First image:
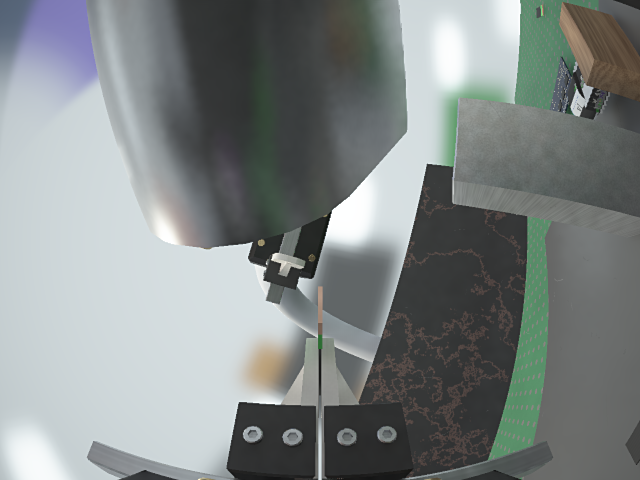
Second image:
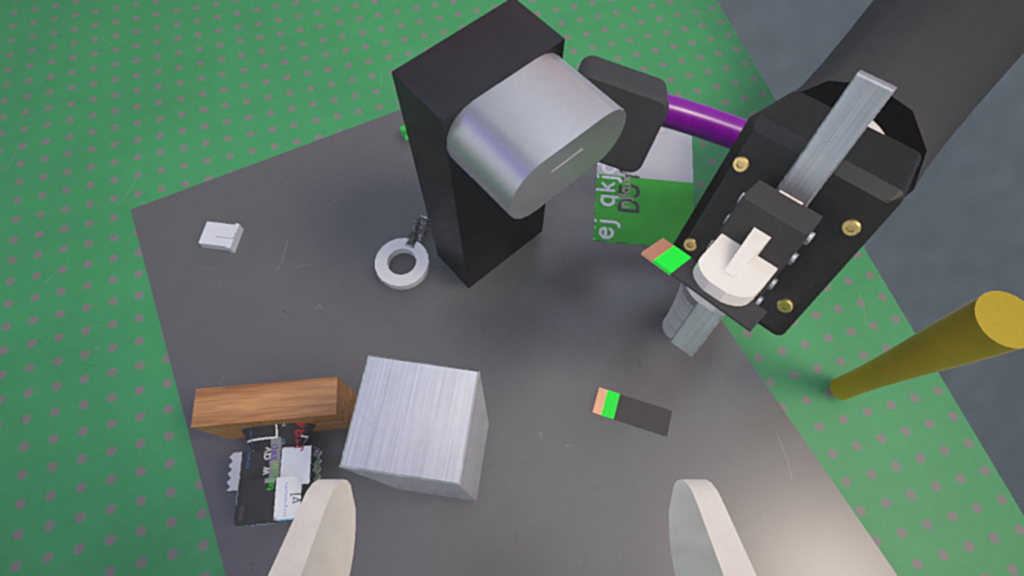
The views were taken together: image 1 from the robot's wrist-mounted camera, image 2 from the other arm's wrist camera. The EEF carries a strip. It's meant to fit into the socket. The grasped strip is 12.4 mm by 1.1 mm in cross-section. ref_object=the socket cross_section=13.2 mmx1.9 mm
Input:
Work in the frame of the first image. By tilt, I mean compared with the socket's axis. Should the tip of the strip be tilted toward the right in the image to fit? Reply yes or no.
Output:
no

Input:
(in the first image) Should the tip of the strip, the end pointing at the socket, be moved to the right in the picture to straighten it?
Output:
No

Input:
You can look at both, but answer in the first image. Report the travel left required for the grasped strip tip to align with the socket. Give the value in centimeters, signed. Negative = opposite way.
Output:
0.2
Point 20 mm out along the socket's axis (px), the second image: (613, 199)
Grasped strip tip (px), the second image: (652, 246)
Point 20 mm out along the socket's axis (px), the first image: (301, 247)

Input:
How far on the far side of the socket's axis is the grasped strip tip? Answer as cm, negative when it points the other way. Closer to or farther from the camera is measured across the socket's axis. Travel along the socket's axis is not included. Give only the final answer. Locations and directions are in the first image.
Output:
0.2

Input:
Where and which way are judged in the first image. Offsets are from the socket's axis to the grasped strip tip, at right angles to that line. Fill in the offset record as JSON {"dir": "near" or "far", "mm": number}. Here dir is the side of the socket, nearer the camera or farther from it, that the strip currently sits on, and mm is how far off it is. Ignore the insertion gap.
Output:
{"dir": "far", "mm": 2}
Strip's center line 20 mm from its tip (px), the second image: (710, 287)
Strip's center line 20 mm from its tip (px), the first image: (320, 352)
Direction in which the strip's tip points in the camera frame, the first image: [0.00, -0.84, -0.54]
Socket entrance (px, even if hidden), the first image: (283, 148)
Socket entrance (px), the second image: (567, 158)
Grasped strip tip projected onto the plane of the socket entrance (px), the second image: (561, 163)
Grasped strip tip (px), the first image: (320, 303)
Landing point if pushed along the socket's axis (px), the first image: (292, 143)
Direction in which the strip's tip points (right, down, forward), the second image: [-0.71, -0.60, 0.36]

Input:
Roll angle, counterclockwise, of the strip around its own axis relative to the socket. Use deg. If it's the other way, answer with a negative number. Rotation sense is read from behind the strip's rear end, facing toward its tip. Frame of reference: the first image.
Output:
-27

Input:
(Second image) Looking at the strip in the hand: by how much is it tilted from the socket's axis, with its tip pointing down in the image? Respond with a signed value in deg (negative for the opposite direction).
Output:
7

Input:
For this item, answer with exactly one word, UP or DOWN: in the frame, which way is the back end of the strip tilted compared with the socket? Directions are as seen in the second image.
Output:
UP

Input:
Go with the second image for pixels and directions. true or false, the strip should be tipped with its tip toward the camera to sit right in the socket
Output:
true

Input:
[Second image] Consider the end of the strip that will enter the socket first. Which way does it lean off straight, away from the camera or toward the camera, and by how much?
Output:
Away from the camera, 3°
